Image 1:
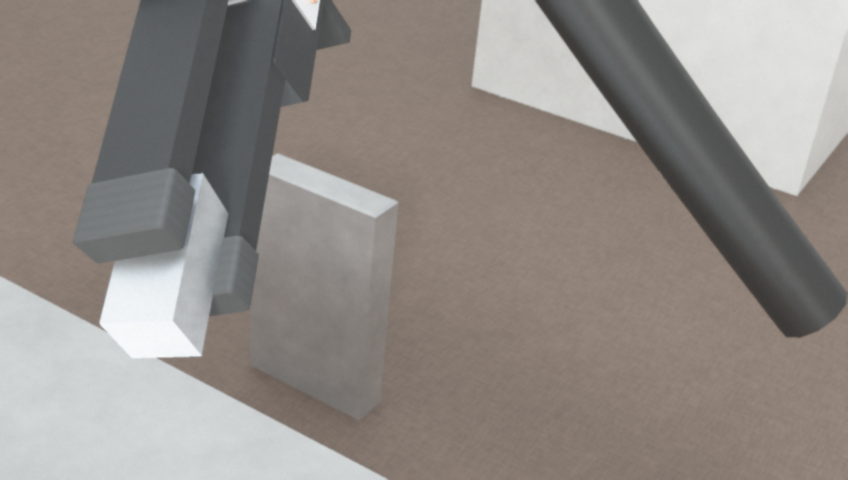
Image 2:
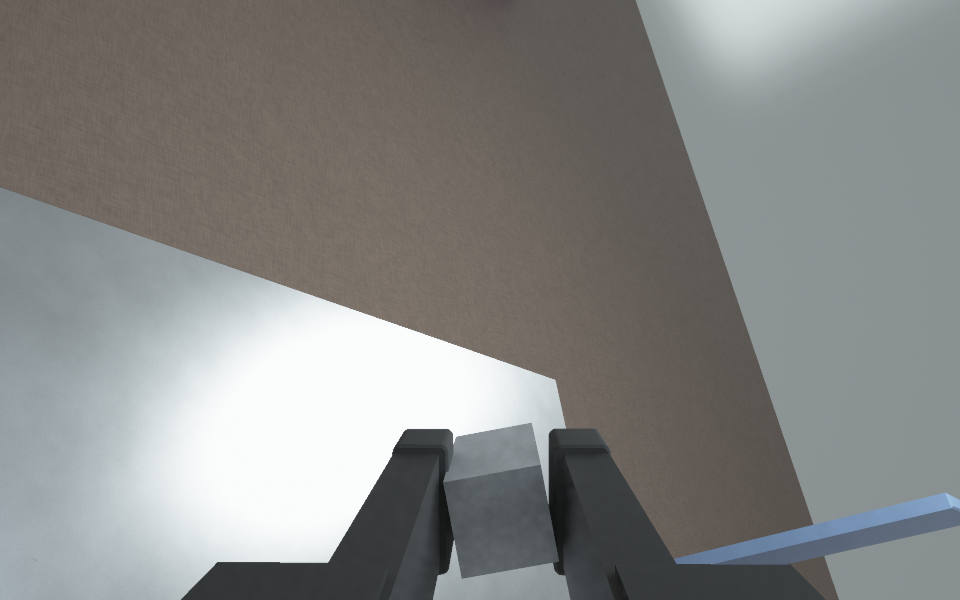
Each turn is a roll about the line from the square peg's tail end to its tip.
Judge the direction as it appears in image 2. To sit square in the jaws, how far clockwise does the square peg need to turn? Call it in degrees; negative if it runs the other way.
10
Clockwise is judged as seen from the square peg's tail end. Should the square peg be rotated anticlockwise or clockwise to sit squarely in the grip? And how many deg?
10° clockwise
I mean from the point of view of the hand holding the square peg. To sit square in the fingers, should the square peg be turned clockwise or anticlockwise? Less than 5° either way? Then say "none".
clockwise
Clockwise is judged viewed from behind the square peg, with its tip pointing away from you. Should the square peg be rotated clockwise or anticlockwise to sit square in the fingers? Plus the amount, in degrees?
10° clockwise
